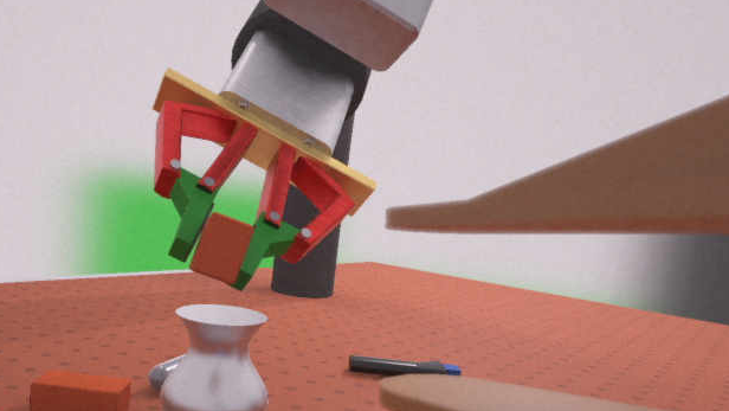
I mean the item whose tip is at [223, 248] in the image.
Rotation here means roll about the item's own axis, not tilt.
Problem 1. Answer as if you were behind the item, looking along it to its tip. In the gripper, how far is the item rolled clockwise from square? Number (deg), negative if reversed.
7

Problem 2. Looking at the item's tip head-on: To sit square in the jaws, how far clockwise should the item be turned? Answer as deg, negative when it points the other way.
7

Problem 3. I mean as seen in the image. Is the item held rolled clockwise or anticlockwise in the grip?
anticlockwise
